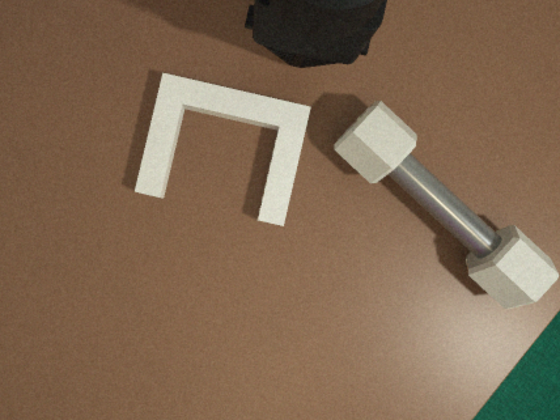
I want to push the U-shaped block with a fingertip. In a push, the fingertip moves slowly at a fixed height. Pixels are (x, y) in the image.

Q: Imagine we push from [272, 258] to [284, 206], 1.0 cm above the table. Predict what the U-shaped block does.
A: It slides, and turns counterclockwise by about 10° (seen from above).

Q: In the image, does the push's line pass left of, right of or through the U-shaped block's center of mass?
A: Right of it
